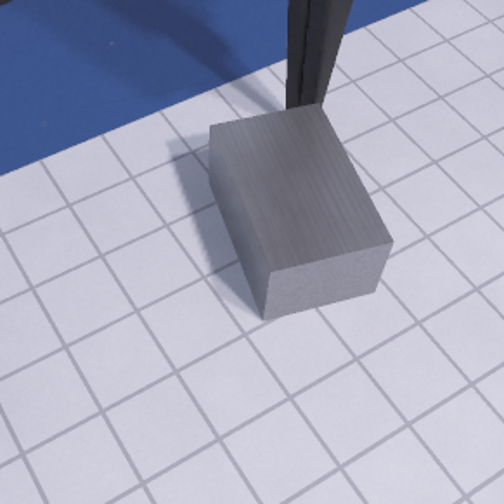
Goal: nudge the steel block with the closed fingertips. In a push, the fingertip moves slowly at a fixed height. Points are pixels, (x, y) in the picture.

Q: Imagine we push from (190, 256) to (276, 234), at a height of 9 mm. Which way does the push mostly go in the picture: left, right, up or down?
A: right

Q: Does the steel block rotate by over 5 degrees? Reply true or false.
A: true
